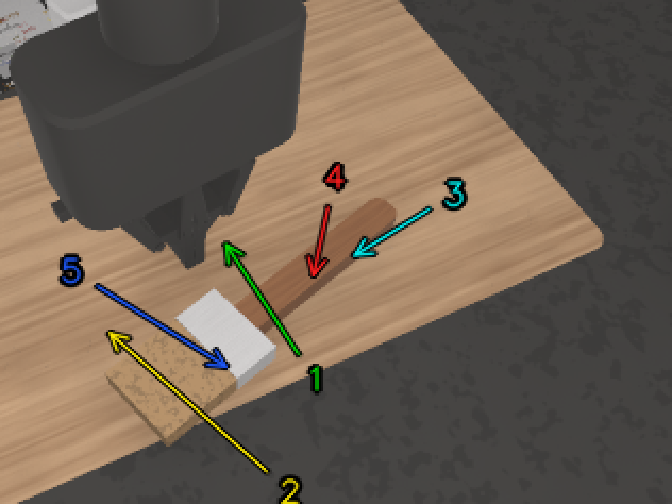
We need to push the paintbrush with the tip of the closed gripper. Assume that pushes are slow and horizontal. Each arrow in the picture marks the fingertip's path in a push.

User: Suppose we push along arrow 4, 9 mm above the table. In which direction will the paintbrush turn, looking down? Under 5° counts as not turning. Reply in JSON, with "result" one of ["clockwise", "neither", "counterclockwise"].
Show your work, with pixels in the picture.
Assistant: The push goes from (328, 206) to (313, 275).
In the picture, it goes mostly down.
The center of mass is at (245, 323).
The push's line passes right of the center of mass.
Pushing down, right of the center of mass, turns it clockwise.
Answer: {"result": "clockwise"}
